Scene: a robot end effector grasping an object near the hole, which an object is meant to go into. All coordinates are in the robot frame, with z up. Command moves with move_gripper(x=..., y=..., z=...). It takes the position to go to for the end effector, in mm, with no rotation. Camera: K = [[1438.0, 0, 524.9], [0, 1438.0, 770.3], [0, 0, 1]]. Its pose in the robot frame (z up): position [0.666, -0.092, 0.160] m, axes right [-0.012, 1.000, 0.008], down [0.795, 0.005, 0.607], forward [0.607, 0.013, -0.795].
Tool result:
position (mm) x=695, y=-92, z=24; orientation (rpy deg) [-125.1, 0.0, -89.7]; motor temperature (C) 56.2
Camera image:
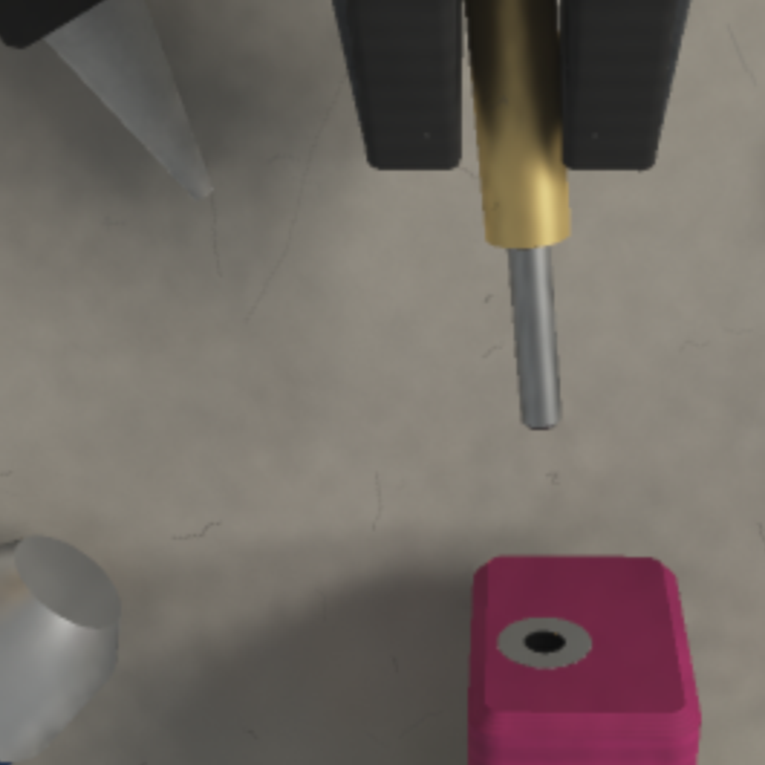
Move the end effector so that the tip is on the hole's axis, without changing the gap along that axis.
move_gripper(x=695, y=-91, z=26)

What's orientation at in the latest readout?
[-125.1, 0.0, -89.7]
